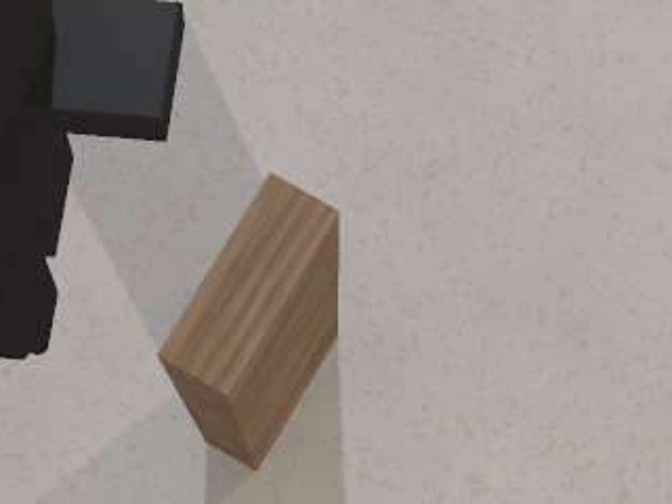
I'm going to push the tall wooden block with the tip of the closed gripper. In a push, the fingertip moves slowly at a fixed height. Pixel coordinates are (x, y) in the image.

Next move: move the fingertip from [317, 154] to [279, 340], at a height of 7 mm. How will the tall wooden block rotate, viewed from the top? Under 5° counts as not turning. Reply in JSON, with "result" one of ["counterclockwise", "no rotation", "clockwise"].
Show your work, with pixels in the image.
In the image, it goes mostly down.
The center of mass is at [262, 344]. Projected to the push's height, it's at [270, 383].
The push's line passes through the center of mass.
Pushing down, through the center of mass, slides it with almost no turn.
Answer: {"result": "no rotation"}
